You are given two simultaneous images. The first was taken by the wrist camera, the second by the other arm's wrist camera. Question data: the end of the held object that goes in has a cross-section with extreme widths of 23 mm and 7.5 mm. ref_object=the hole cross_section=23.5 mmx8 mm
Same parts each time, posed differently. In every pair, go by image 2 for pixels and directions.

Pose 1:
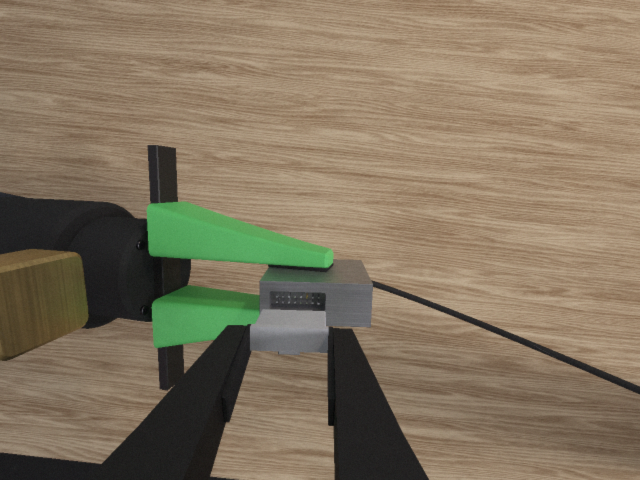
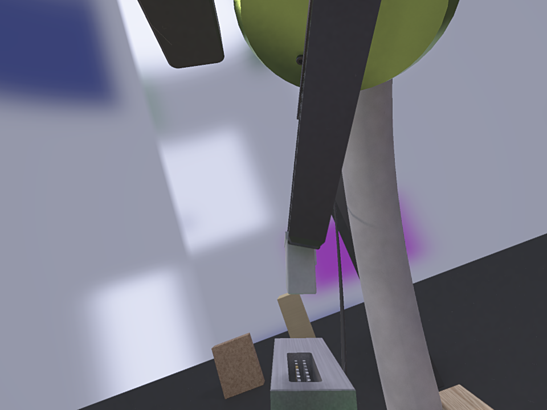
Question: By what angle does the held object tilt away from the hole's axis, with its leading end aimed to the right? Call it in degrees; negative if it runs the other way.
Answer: 0
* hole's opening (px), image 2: (301, 365)
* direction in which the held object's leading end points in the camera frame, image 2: [0.02, 0.97, -0.25]

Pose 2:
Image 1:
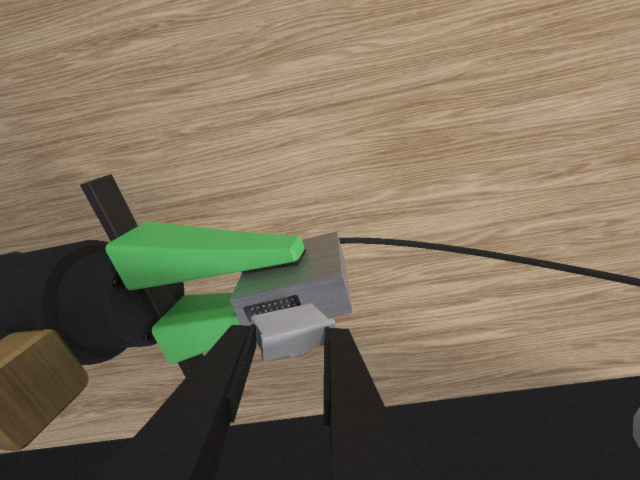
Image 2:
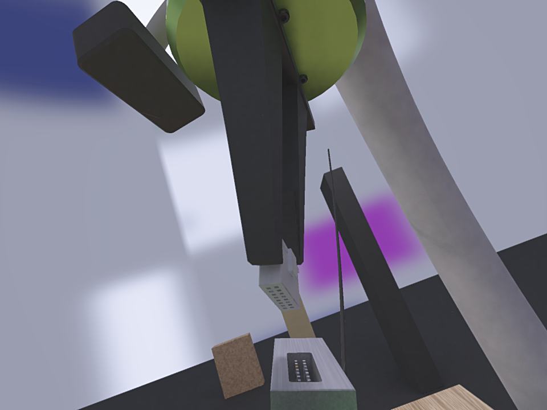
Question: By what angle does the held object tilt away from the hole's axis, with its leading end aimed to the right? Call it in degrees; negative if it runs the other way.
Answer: 1
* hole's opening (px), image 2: (301, 365)
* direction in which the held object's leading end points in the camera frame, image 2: [0.01, 0.75, -0.66]
